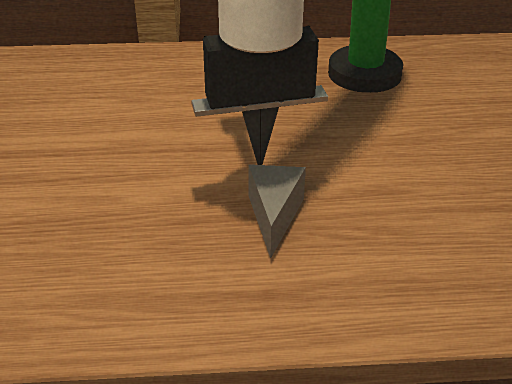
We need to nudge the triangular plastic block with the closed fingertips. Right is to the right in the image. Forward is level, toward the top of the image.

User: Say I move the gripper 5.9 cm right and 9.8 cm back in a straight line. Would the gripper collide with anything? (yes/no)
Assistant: yes
